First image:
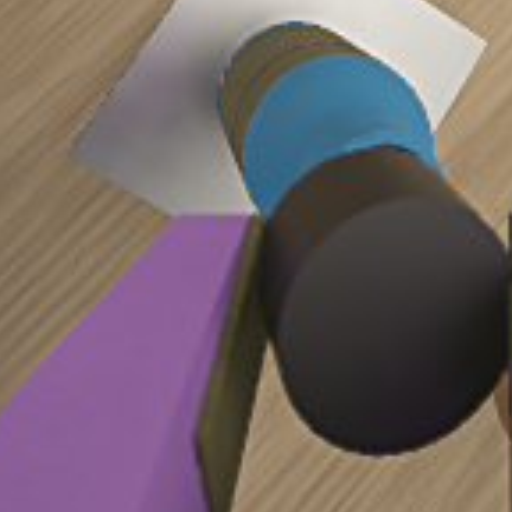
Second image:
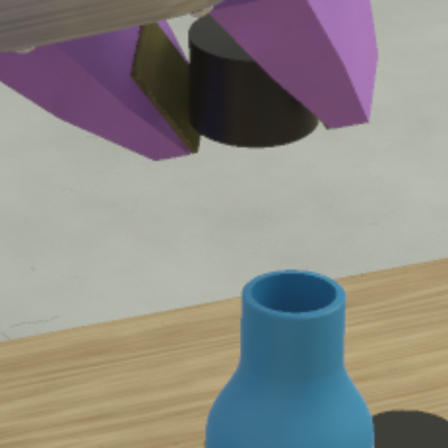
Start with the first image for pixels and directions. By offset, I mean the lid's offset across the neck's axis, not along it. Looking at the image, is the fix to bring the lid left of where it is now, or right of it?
The fix is to bring it right.

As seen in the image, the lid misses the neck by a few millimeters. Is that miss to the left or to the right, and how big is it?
To the left, 10.3 mm

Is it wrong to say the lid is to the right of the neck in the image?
Yes

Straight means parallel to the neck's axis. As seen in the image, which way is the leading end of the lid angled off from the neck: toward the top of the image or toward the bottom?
top

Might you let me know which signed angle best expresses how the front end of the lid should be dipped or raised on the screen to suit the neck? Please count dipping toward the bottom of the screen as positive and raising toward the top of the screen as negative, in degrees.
+3°

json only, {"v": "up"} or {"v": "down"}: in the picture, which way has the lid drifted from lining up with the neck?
{"v": "up"}
